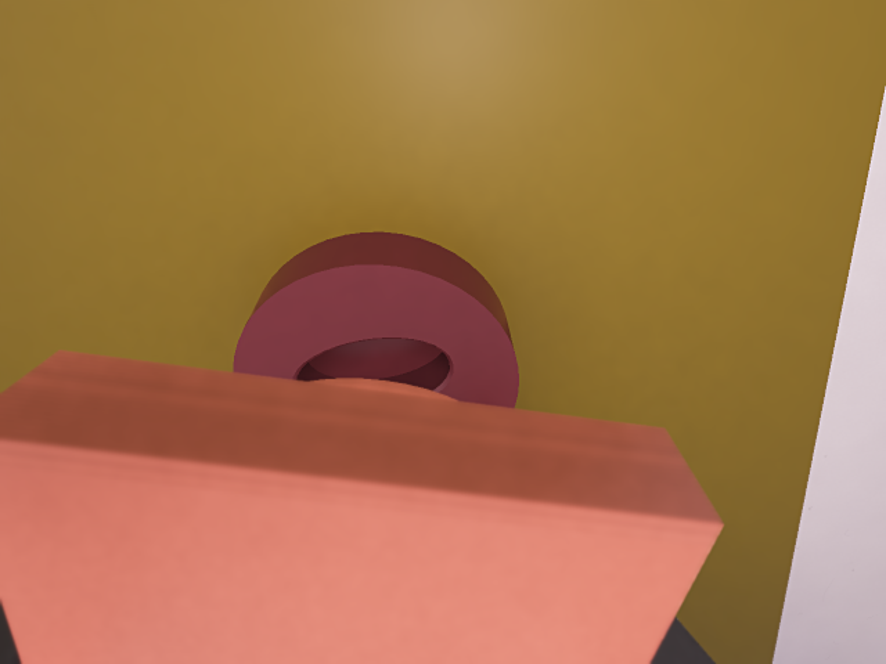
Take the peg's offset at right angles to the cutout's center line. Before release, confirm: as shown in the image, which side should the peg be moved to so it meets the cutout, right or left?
Left
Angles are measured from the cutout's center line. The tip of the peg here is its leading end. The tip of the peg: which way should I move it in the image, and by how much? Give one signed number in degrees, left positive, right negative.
2.8°
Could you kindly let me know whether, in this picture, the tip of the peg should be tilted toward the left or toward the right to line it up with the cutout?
The tip should be tilted toward the left.
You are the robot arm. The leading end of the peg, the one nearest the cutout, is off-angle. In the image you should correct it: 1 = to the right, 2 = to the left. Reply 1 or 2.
2
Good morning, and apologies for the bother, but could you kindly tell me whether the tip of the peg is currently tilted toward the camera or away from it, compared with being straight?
Away
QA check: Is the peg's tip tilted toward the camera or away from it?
The tip is tilted 6.9° away from the camera.
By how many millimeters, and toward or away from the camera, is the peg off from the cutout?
29.2 mm toward the camera.
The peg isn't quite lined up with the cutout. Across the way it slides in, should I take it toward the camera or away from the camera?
away
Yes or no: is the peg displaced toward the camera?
Yes
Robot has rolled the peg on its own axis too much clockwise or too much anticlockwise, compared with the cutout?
clockwise
